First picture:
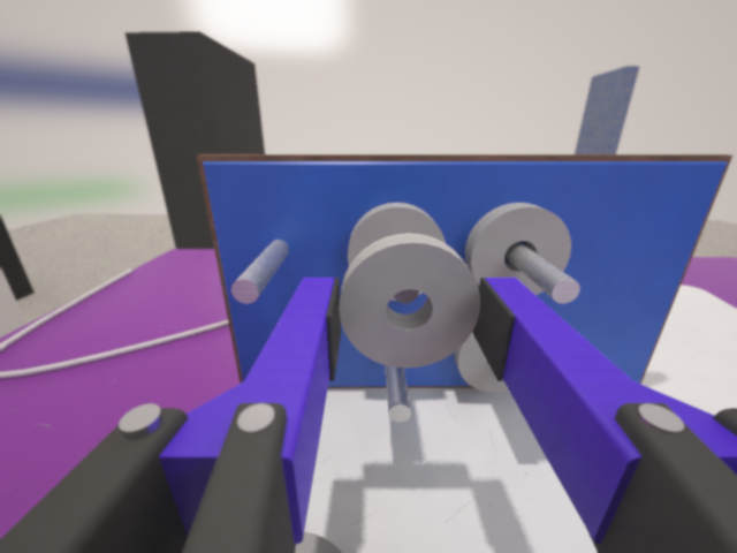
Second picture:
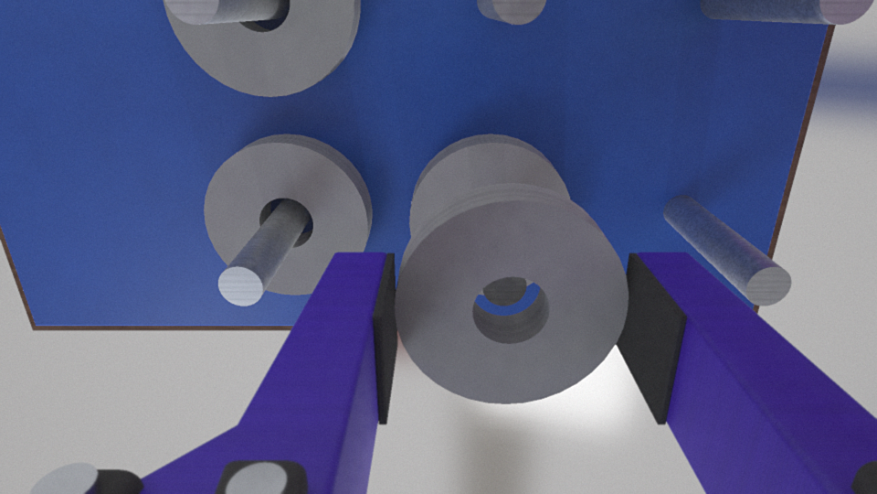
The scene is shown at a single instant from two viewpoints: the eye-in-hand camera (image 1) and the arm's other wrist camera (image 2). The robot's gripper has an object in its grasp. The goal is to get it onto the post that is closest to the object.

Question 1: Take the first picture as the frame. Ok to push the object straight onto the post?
Yes. It's lined up and straight, so guide it straight on.
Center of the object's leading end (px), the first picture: [405, 295]
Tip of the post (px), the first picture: [405, 291]
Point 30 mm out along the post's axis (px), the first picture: [419, 347]
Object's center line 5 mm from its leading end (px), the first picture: [407, 303]
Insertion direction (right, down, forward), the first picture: [0.00, -0.39, 0.92]
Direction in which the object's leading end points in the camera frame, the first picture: [0.00, -0.38, 0.92]
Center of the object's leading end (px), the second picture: [505, 285]
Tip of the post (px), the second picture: [504, 286]
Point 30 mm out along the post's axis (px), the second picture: [526, 387]
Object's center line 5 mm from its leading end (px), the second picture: [508, 298]
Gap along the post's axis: 1.1 mm
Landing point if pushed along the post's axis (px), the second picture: [504, 282]
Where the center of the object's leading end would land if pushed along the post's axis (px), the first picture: [405, 294]
